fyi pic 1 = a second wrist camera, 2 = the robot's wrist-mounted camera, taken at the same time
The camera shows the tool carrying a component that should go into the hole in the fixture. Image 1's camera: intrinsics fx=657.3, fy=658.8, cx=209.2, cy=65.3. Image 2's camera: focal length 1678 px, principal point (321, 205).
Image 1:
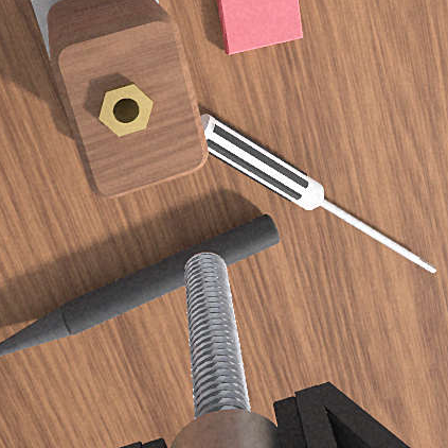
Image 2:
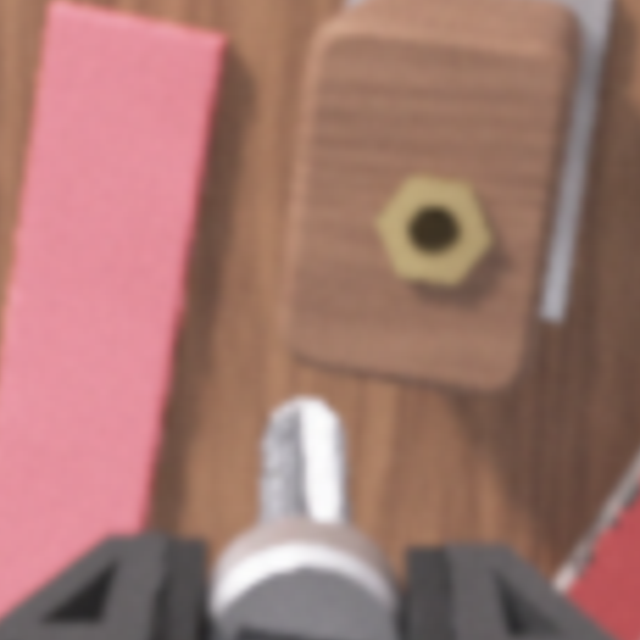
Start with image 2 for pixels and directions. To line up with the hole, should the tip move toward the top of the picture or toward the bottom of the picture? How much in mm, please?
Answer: Down, 0.2 mm

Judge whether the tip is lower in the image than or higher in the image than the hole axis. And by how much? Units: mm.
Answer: Higher, 0.2 mm

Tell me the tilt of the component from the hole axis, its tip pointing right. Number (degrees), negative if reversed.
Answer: -10.2

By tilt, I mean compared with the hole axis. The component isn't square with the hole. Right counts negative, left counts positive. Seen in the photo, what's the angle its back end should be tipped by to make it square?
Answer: 10.2°

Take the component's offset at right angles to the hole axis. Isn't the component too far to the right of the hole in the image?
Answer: No

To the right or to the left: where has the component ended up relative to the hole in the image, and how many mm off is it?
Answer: To the left, 2.4 mm
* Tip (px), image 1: (205, 268)
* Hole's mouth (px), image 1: (126, 110)
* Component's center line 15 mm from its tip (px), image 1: (214, 349)
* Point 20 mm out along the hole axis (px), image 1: (138, 142)
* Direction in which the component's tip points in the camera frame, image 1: [-0.08, -0.34, 0.94]
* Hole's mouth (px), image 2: (433, 231)
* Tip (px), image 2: (305, 438)
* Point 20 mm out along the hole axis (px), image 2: (413, 275)
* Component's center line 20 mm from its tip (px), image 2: (304, 547)
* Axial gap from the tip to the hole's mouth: 68.8 mm
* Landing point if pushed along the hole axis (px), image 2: (413, 228)
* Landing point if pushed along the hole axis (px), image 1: (135, 107)

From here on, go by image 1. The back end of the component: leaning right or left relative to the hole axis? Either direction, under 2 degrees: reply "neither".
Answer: Left

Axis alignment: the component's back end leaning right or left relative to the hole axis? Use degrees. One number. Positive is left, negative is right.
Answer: +10.2
